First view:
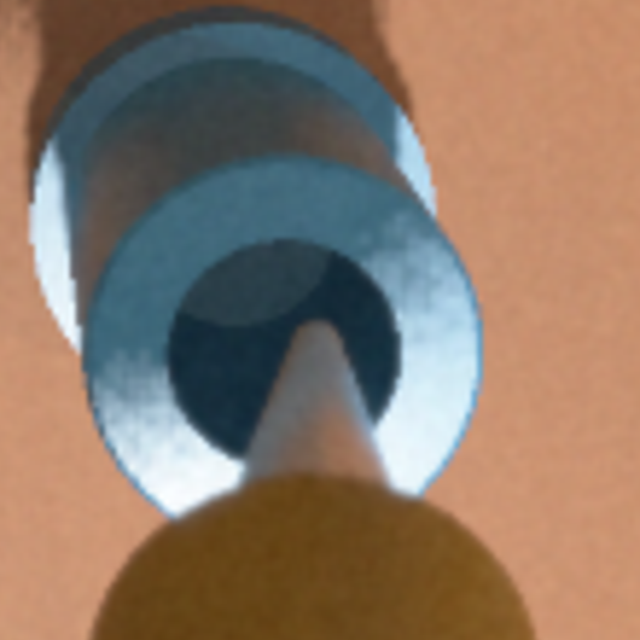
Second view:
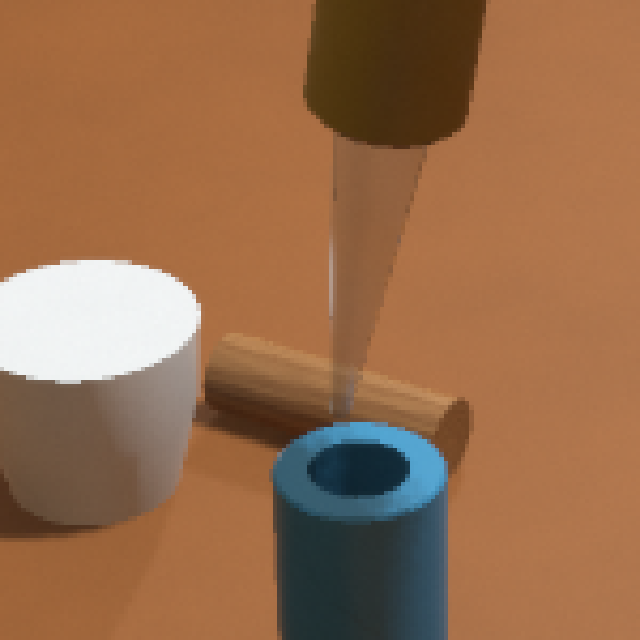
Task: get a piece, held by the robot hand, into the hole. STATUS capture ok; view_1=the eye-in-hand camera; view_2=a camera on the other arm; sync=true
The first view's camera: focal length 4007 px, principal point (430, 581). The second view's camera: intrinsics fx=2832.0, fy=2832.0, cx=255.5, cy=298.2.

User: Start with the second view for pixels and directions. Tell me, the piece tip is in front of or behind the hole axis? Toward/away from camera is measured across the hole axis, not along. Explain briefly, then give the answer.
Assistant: Leading end at (339, 412), hole at (359, 468)
Gap along the axis ≈ 7.3 mm
Pushed straight in, it lands at (340, 465)
Its miss has a component of 4.1 px away from the viewer
Scale that way ≈ 4.85 px/mm
Offset = 4.1 / 4.85 = 0.8 mm
Answer: behind
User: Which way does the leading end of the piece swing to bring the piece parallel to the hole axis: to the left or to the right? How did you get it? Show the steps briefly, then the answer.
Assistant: Leading end at (339, 412)
50 mm back along its center line: (396, 29)
If it were straight, that would be at (328, 12)
The difference has a component of 67.9 px to the right
At about 9.57 px/mm, that's 67.9 / 9.57 = 7.1 mm
Its rear end leans asin(7.1 / 50) = 8° that way, so its leading end points to the left
Answer: right
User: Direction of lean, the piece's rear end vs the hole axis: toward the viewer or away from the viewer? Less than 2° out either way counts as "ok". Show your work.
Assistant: If it were straight, the piece would be seen about 57° from end-on
It's seen about 54° from end-on
Its rear end leans 57 - 54 = 3° toward the viewer, so its leading end points away from the viewer
Answer: toward
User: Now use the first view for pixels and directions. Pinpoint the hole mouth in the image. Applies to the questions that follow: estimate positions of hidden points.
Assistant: (284, 356)
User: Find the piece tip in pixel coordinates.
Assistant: (316, 343)
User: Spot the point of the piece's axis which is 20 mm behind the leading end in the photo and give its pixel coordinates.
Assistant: (314, 490)
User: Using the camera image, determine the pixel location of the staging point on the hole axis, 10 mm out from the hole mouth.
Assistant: (299, 396)
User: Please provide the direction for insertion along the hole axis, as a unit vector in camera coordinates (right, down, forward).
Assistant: [-0.11, -0.24, 0.96]
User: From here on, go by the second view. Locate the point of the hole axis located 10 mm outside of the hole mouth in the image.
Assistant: (357, 395)
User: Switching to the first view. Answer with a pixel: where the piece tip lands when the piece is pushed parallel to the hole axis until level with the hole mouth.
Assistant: (304, 316)
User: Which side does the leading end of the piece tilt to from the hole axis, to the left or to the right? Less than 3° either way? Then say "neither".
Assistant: right
